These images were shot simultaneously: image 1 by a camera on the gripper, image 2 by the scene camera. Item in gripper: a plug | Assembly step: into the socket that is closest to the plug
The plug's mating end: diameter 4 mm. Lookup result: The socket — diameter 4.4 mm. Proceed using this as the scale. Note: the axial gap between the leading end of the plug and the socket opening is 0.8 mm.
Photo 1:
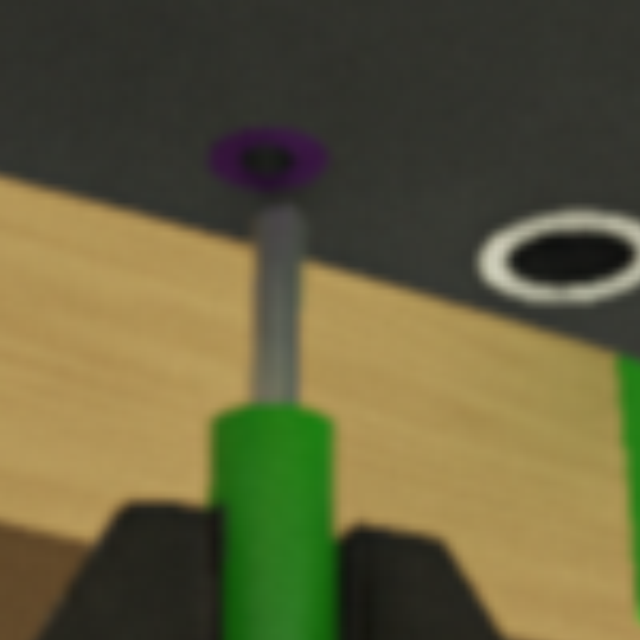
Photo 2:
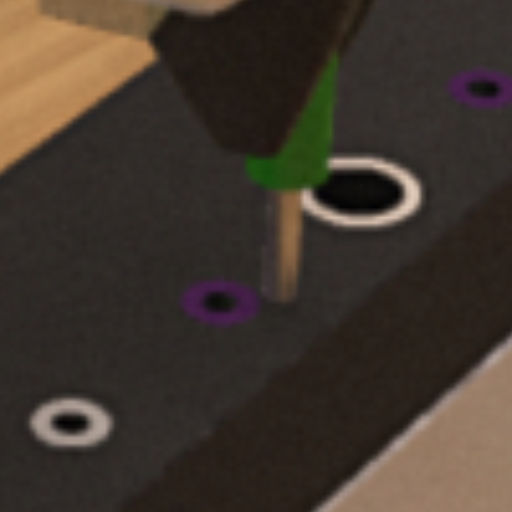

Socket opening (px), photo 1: x=267, y=159
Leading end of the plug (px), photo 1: x=279, y=213
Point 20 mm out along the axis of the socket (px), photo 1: x=267, y=404
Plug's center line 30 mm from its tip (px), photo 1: x=269, y=582
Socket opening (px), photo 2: x=220, y=302
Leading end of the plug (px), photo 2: x=279, y=296
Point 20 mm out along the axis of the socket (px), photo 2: x=226, y=157
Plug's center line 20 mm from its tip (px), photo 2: x=288, y=153
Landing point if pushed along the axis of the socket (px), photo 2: x=278, y=301
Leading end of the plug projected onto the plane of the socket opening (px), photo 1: x=279, y=204
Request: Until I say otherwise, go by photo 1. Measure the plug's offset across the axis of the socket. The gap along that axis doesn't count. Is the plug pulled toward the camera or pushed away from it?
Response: pushed
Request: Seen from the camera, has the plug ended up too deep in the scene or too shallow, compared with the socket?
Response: Too deep
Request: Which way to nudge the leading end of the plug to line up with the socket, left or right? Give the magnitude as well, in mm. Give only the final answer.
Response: Left, 0.9 mm
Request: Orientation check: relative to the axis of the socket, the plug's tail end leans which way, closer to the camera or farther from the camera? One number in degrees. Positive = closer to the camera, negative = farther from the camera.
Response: -1
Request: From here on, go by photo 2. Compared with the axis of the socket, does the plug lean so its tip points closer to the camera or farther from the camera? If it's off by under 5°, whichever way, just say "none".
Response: none
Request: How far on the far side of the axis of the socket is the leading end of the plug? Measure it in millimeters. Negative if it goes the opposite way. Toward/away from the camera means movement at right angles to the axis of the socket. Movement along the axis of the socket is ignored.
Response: 0.8
